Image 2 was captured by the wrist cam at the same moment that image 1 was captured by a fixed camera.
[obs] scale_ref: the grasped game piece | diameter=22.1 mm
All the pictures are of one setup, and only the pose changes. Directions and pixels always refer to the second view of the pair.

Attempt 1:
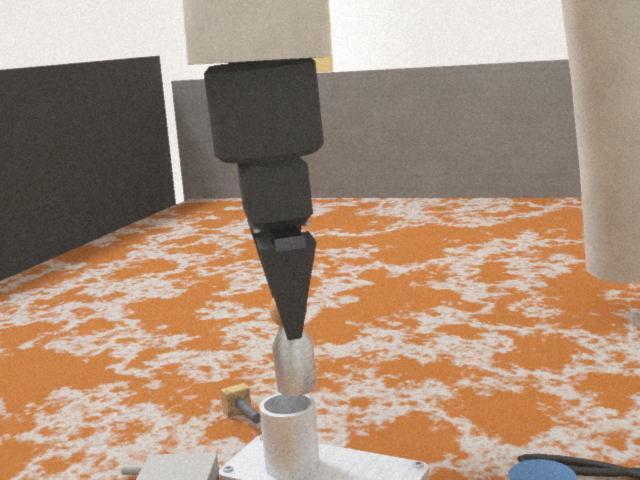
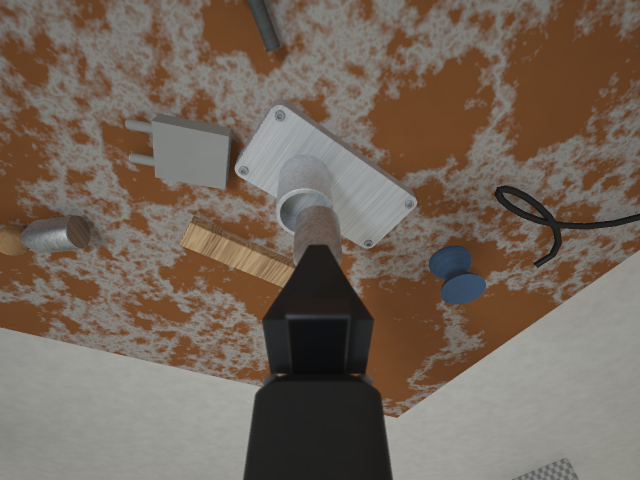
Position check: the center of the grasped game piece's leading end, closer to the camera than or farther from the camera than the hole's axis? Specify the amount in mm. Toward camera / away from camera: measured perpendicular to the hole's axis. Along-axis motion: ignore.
0 mm
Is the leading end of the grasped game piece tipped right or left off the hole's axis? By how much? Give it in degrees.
2° right
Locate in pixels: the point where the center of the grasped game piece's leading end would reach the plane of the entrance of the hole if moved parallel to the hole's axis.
[317, 213]

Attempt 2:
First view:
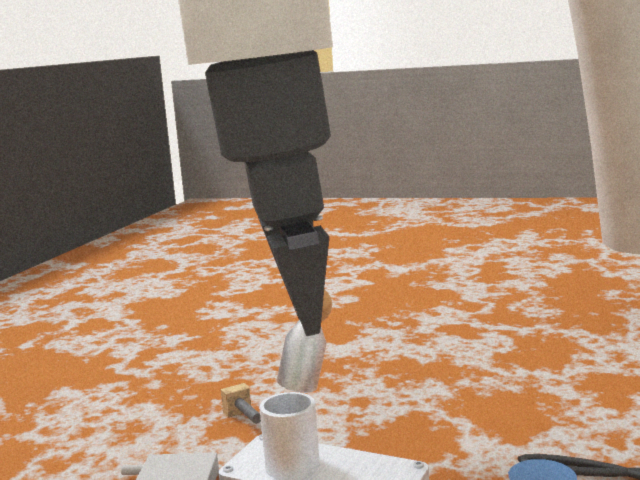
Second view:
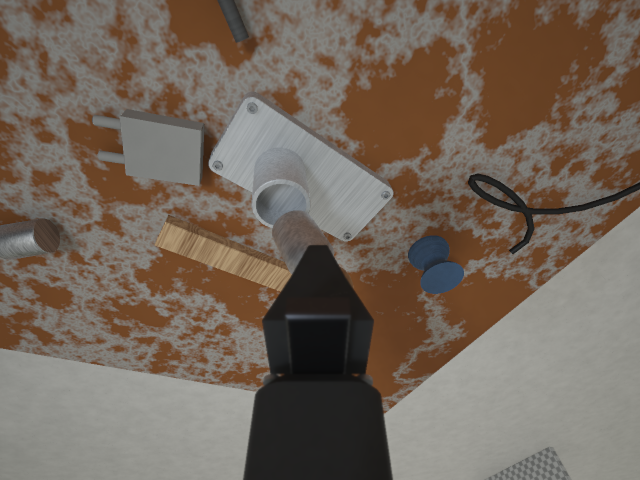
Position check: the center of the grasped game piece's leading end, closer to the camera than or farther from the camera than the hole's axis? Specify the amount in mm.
6 mm farther
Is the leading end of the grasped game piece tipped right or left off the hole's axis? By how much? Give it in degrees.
16° left
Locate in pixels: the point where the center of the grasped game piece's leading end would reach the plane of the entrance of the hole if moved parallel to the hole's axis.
[291, 214]

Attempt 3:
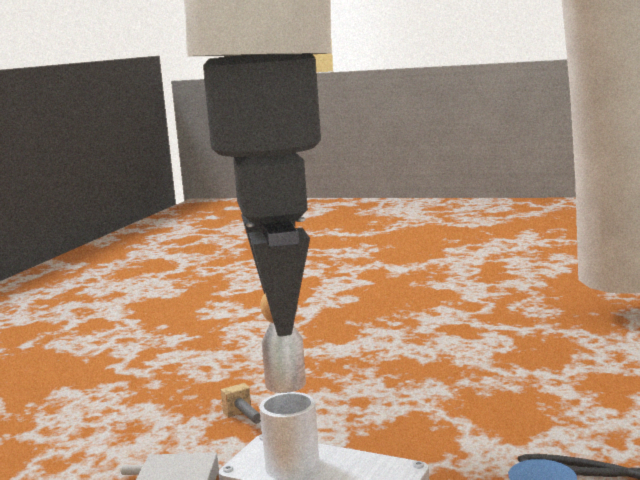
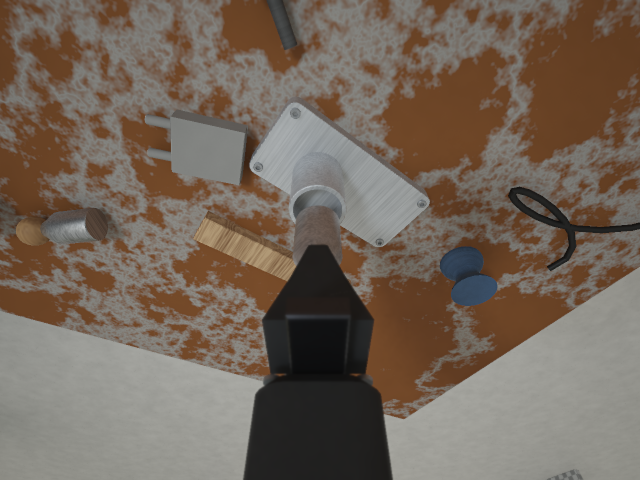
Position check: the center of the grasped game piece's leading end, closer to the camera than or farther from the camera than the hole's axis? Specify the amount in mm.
0 mm
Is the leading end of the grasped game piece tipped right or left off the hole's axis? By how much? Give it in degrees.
0°
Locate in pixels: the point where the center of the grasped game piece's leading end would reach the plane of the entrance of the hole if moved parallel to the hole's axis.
[317, 210]

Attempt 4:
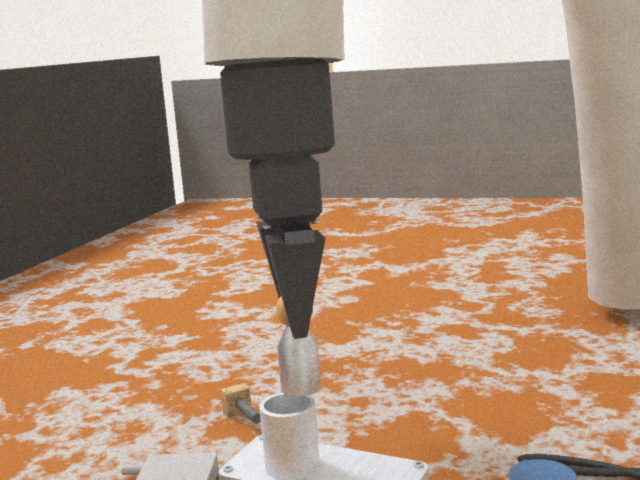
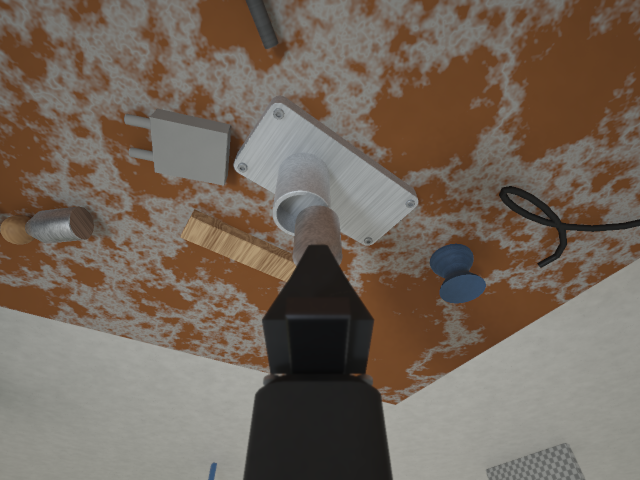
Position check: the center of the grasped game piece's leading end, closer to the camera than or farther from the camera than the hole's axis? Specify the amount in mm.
1 mm closer
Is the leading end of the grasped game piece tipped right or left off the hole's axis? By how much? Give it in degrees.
0°
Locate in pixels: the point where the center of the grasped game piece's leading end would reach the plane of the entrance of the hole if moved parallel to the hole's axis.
[317, 214]
